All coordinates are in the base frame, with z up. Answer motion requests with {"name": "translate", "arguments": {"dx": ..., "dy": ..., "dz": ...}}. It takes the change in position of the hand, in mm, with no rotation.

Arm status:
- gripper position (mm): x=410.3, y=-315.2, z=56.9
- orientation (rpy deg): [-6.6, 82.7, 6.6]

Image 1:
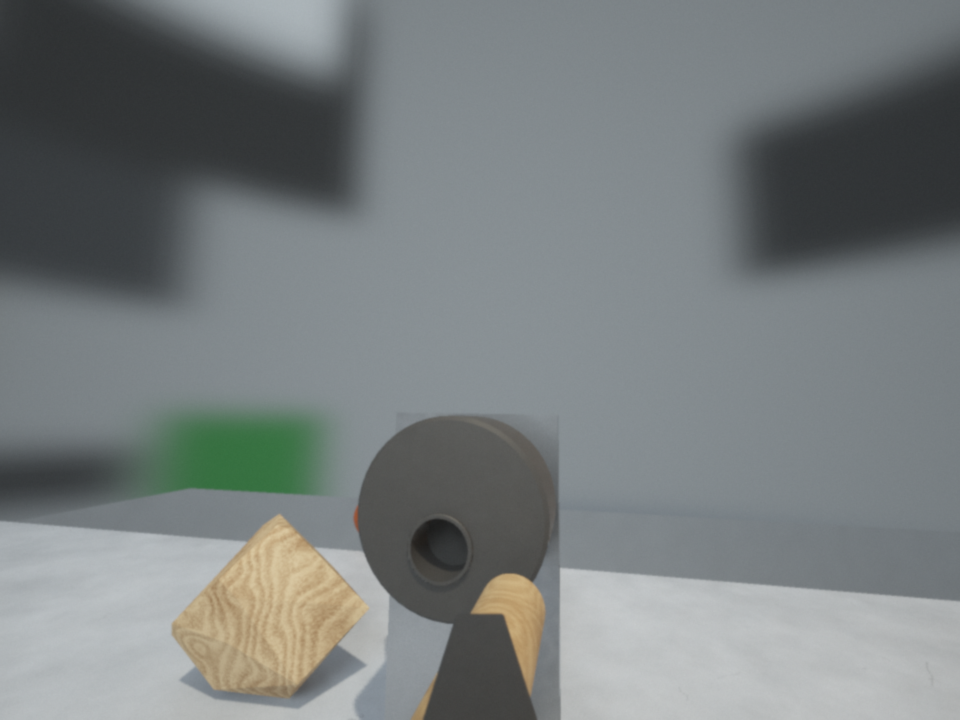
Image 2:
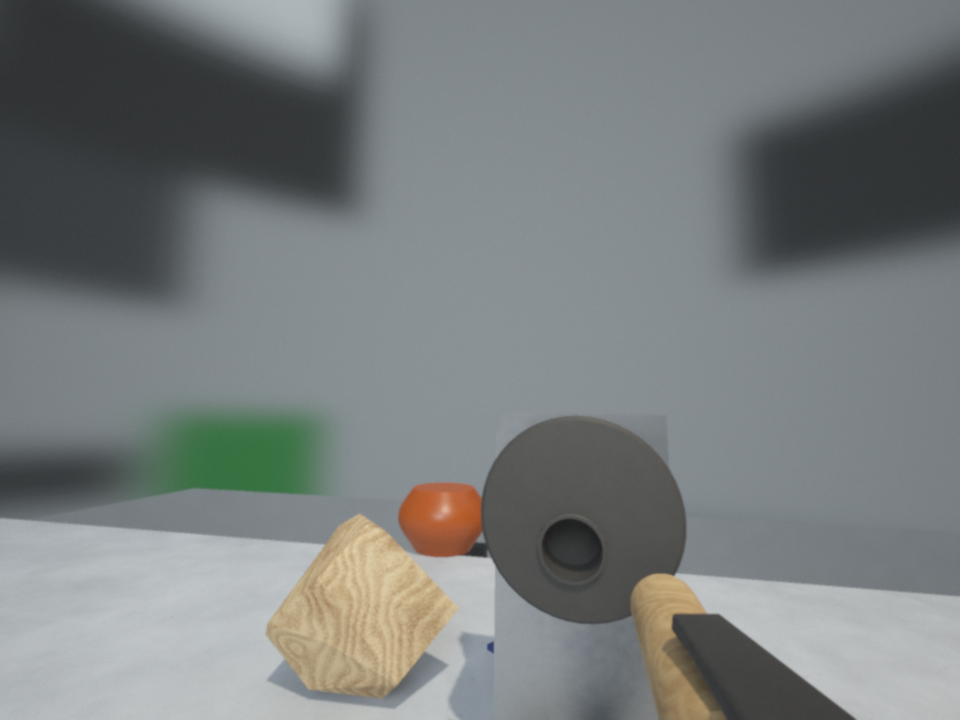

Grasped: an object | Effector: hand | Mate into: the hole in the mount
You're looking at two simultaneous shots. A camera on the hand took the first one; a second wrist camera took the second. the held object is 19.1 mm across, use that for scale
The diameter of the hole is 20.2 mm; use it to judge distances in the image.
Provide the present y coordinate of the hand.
-315.2
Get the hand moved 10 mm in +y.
{"name": "translate", "arguments": {"dx": 0.0, "dy": 10.0, "dz": 0.0}}
